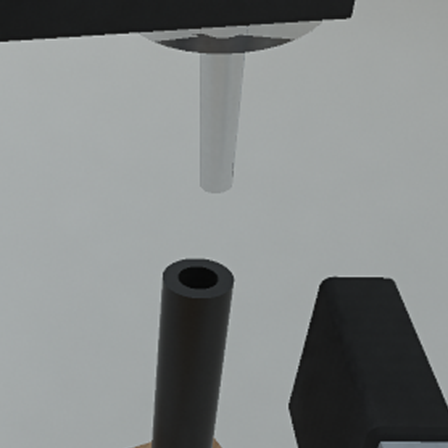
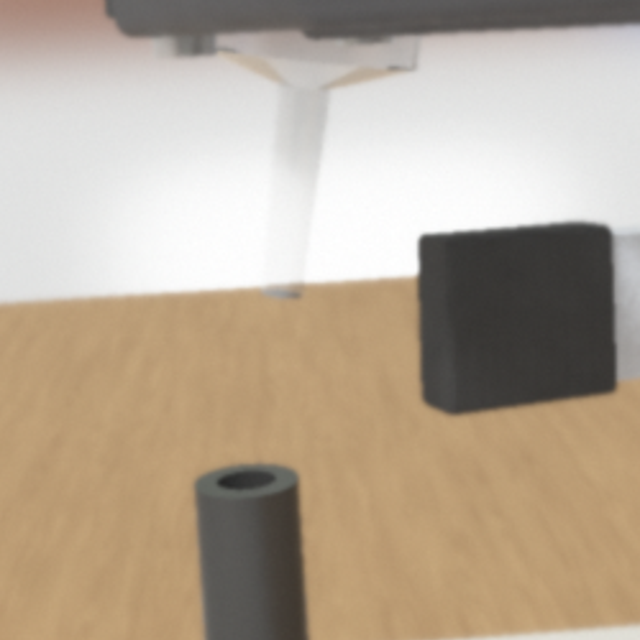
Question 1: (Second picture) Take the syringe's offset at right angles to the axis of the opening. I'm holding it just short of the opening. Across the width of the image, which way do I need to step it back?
To the left.
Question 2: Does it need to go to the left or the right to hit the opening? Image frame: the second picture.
left
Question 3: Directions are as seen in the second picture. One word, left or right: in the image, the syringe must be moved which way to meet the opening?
left
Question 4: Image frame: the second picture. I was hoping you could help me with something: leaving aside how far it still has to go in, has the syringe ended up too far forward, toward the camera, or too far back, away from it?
back
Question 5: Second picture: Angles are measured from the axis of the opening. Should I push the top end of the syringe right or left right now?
Left
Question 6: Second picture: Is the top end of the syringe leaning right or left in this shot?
Right.
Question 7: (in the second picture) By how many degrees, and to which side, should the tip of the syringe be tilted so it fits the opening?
10° to the right
